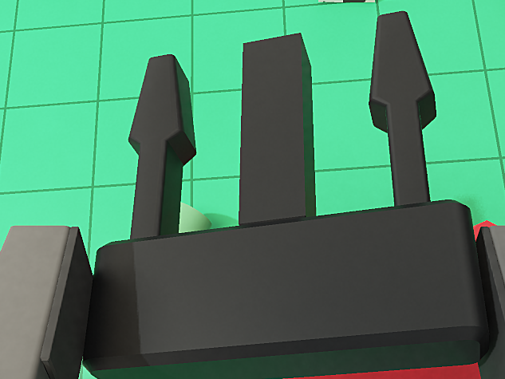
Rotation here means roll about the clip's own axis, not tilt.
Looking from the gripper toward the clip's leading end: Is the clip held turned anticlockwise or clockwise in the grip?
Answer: anticlockwise
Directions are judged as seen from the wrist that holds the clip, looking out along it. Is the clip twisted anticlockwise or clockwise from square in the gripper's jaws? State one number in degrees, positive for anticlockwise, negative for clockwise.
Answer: +15
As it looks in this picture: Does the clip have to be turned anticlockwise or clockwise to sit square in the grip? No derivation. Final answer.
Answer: clockwise
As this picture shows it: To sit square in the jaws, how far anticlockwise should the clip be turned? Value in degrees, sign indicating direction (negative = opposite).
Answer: -15
